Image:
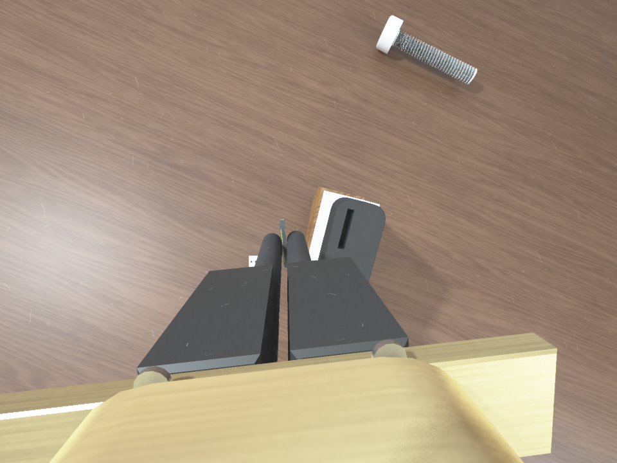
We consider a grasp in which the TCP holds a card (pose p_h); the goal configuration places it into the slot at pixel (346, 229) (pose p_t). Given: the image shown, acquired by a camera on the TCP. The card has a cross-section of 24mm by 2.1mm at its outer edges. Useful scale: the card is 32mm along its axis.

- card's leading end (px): [282, 243]
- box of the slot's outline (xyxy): [337, 208, 354, 249]
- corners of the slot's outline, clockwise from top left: [347, 208], [354, 210], [344, 249], [337, 248]
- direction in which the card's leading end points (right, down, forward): [-0.10, 0.04, 0.99]
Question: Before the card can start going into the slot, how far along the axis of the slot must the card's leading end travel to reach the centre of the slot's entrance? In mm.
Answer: Can't tell exactly when looking along the axis: roughly 4 to 27 mm. A look from the side would settle it.
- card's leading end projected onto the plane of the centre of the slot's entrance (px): [282, 238]
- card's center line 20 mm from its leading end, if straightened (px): [282, 251]
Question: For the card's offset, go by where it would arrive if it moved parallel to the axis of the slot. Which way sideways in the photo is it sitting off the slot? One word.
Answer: left
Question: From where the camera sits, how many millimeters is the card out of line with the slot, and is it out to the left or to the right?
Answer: 41 mm, to the left
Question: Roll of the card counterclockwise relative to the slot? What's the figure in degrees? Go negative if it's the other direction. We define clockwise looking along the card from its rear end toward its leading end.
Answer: 18.7
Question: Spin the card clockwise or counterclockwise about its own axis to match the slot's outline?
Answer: clockwise
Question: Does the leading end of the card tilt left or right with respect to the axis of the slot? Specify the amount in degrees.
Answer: 1.9° left
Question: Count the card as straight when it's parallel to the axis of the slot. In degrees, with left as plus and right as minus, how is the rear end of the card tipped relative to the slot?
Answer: -1.9°
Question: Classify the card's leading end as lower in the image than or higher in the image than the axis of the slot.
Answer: lower
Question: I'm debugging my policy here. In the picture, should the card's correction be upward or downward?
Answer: Upward
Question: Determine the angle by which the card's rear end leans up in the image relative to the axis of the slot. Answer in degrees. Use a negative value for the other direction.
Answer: 11.0
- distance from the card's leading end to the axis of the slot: 41 mm
